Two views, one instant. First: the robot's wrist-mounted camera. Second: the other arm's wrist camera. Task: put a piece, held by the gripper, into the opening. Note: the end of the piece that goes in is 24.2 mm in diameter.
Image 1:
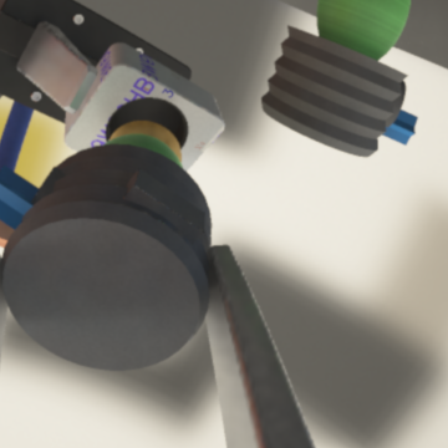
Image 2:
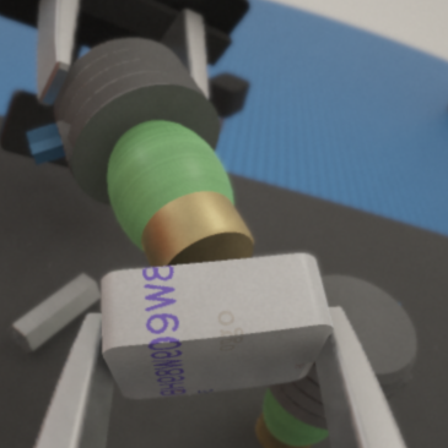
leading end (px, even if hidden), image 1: [144, 154]
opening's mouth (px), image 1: [147, 133]
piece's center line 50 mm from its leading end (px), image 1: [116, 244]
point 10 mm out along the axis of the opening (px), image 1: [149, 151]
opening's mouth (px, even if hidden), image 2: [211, 302]
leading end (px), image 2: [208, 266]
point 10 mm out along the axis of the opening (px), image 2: [205, 265]
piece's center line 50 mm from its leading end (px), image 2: [139, 133]
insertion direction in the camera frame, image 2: [0.12, 0.82, -0.56]
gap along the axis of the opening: 7.7 mm
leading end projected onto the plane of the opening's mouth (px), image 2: [212, 296]
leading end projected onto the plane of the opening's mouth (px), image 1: [142, 140]
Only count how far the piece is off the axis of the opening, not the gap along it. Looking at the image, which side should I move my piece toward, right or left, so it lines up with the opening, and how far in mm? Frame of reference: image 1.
Right, 1.9 mm
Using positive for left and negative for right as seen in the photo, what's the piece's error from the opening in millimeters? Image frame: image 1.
+1.9 mm
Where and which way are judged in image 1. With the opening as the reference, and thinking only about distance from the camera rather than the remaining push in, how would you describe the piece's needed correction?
Closer to the camera
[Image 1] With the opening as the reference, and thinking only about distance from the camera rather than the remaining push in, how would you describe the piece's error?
Further from the camera than the target
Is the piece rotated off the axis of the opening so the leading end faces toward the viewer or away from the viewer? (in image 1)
away
